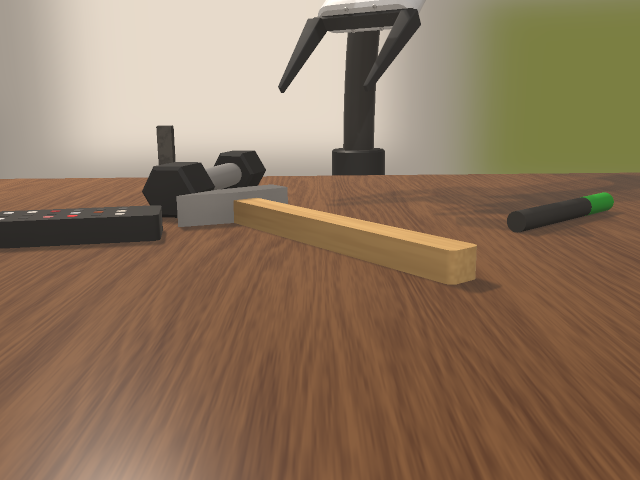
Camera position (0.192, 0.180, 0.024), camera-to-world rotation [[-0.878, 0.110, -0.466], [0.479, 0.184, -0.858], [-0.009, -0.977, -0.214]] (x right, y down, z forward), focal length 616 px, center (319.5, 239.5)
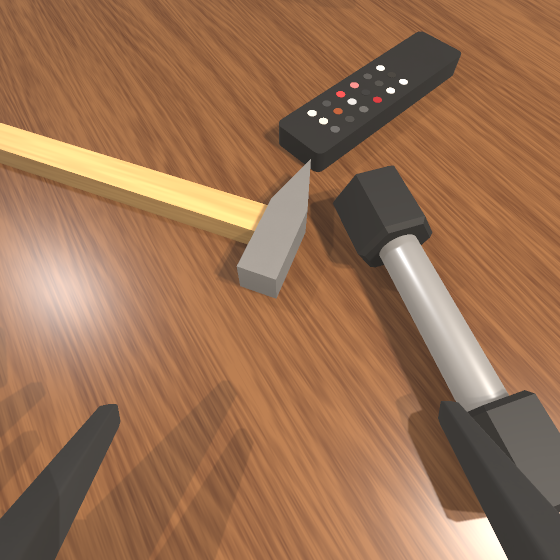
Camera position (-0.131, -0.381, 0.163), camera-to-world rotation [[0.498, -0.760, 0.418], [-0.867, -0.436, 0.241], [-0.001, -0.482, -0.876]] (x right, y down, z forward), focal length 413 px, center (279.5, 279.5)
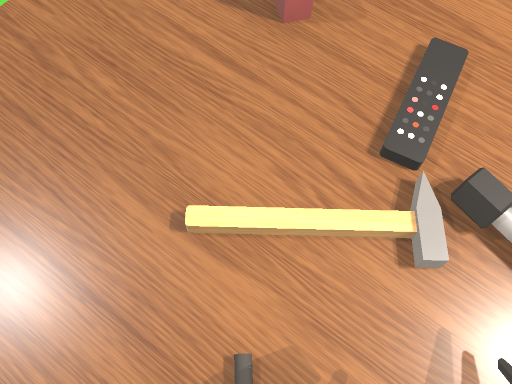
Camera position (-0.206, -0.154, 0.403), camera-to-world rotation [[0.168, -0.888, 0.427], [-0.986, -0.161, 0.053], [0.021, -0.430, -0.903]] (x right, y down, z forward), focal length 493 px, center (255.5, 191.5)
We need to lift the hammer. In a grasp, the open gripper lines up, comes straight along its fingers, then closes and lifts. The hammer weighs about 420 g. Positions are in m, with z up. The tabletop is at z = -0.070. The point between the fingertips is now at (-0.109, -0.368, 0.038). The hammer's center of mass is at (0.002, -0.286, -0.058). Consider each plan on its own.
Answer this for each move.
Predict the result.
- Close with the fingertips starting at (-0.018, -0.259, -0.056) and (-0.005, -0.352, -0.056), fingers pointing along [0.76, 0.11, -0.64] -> It's held firmly, and lifts cleanly.
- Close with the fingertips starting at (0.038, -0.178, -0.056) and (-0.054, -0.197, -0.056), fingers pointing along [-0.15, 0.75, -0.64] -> It swings in the fingers, since they grip too far from its center of mass.
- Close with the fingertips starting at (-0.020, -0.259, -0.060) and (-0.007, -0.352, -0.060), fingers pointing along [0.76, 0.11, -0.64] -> It's held firmly, and lifts cleanly.
